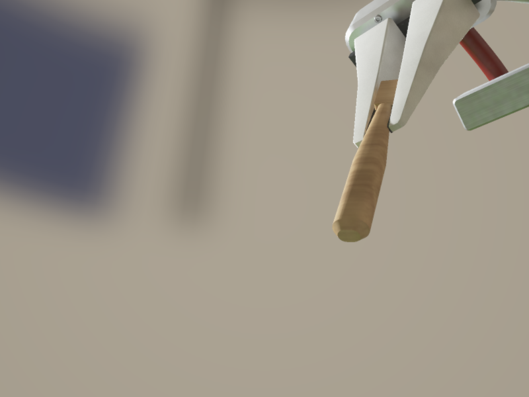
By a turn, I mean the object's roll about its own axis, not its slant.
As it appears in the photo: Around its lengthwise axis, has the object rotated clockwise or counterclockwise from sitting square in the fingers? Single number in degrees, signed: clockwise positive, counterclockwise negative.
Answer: +26
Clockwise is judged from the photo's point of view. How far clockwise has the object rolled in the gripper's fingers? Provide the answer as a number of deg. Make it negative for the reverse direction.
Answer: +26
